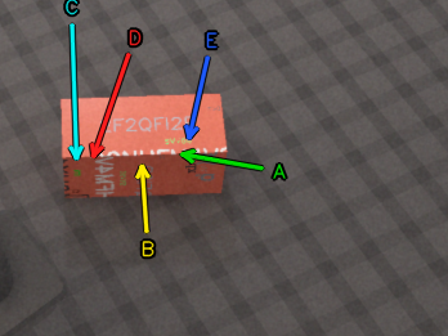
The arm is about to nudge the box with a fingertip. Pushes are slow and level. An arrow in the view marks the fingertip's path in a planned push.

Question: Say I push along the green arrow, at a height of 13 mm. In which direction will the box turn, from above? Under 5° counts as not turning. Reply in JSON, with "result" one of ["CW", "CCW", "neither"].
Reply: {"result": "neither"}

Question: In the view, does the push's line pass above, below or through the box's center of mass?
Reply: Through it

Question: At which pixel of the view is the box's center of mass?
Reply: (141, 146)

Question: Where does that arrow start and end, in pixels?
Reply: From (261, 168) to (182, 154)
